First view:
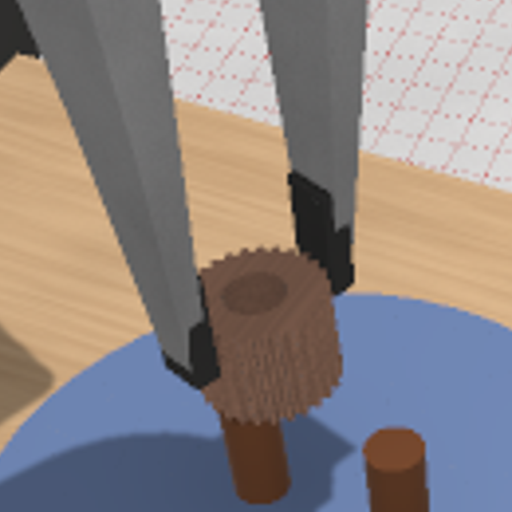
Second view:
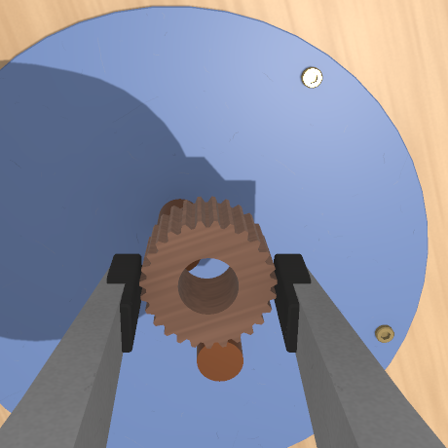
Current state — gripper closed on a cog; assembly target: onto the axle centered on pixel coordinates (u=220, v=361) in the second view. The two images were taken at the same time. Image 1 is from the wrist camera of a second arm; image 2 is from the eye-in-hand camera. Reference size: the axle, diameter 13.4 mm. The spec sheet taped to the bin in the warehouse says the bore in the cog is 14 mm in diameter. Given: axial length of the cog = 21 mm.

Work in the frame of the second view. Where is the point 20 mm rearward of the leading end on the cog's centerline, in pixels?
x=208, y=285

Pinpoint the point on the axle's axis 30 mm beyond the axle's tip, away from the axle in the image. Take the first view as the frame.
x=383, y=331

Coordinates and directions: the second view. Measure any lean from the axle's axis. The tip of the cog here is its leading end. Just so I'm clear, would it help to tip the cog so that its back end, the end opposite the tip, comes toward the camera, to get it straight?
No

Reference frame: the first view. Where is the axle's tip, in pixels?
x=394, y=448

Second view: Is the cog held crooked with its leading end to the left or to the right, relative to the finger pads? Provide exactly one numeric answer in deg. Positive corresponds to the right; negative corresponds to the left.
0

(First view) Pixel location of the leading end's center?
x=271, y=376

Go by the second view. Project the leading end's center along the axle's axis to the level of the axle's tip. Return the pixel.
x=206, y=250

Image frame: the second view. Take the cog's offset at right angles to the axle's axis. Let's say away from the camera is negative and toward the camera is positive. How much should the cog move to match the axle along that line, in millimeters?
-34.6 mm

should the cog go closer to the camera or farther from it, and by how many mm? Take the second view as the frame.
farther from the camera, 34.6 mm

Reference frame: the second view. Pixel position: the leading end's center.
x=206, y=253

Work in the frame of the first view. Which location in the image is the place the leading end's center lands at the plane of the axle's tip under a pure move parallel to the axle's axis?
x=273, y=383

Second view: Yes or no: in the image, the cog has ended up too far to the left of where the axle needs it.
Yes

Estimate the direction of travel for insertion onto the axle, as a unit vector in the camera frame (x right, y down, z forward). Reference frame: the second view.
[0.00, -0.30, 0.96]
